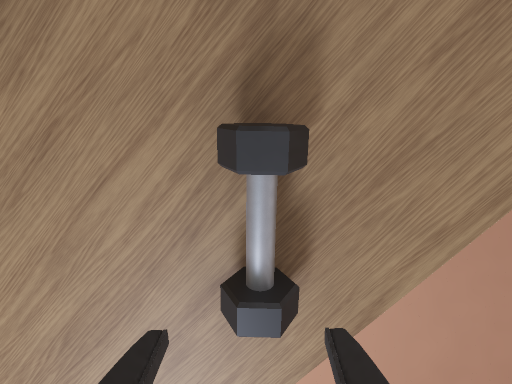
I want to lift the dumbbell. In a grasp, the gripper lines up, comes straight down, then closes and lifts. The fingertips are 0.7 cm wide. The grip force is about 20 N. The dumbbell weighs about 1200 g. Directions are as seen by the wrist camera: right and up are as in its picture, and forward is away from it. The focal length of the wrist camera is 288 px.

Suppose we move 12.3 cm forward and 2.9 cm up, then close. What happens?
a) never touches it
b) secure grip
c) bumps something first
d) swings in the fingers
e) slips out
b

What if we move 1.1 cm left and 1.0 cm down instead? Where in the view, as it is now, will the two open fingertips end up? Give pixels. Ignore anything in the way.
(141, 358) and (296, 357)

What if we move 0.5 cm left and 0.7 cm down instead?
(155, 351) and (311, 350)
